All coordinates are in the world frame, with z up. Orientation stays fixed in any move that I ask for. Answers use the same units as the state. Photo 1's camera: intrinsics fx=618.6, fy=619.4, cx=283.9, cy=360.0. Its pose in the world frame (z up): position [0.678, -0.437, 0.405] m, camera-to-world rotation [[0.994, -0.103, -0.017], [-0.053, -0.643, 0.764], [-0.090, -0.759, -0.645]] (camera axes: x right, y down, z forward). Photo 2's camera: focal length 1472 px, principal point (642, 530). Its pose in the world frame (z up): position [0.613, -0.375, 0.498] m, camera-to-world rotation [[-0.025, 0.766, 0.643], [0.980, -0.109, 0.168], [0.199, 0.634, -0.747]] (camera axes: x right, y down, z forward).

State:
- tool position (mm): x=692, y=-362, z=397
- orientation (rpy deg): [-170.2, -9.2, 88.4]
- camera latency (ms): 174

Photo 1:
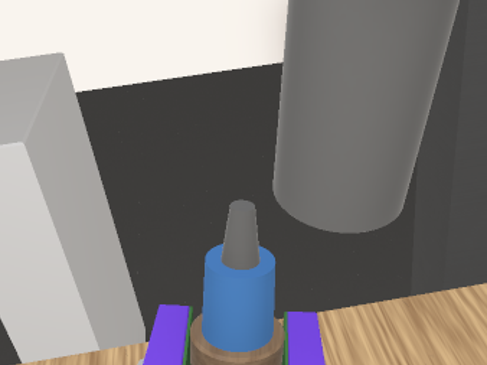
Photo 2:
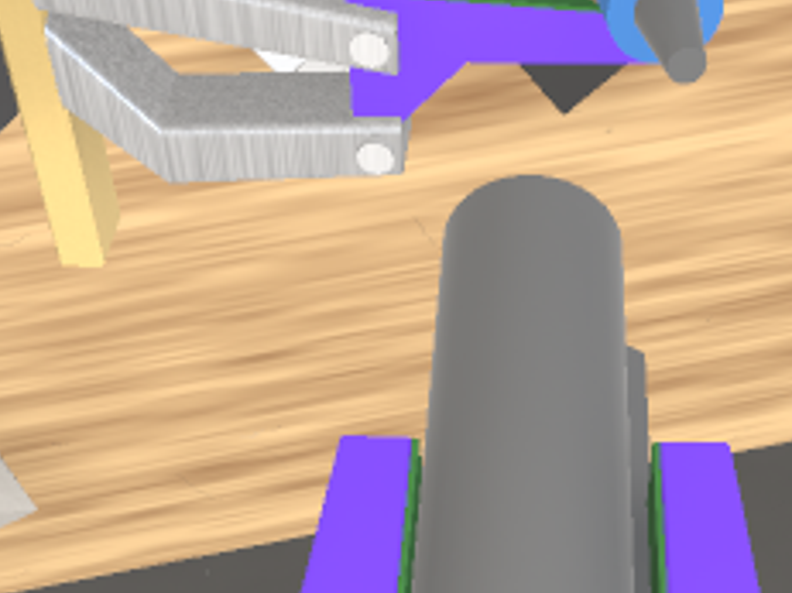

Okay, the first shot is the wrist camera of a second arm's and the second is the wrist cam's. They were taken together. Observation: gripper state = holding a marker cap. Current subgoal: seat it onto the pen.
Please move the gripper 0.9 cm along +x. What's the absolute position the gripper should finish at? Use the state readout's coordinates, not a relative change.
x=701, y=-362, z=397

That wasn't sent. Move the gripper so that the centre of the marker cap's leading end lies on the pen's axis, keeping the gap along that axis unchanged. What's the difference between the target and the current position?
x=-12, y=17, z=2
